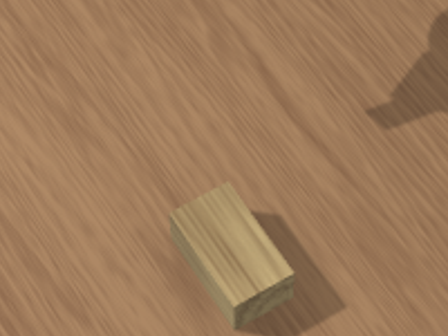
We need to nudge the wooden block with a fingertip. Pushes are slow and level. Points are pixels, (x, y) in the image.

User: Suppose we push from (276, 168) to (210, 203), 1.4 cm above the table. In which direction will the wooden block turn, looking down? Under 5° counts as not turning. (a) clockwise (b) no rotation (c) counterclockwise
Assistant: c
